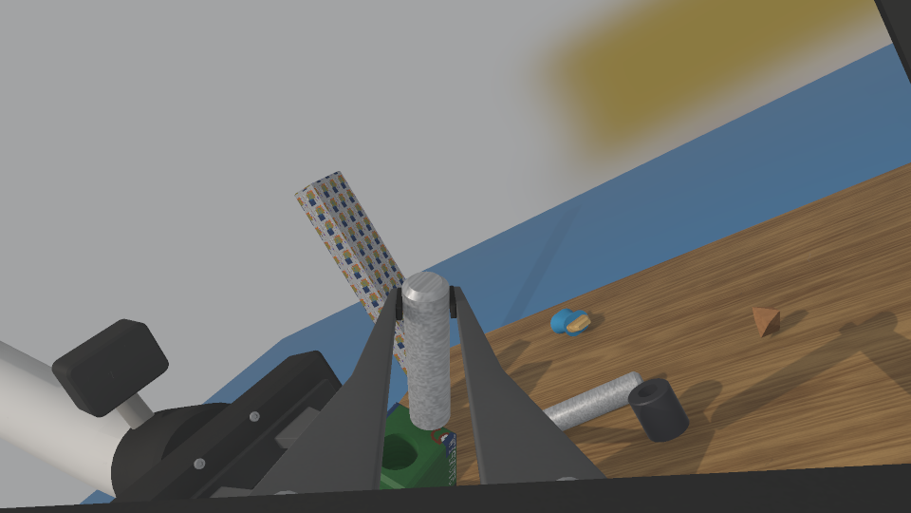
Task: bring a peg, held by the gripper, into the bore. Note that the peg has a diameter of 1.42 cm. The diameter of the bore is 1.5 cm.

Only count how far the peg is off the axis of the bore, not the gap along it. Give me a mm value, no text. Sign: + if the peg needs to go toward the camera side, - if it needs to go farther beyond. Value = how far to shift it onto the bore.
11.3

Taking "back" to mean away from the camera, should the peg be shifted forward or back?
forward

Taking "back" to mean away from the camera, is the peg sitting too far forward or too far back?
too far back

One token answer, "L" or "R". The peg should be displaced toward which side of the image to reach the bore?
L
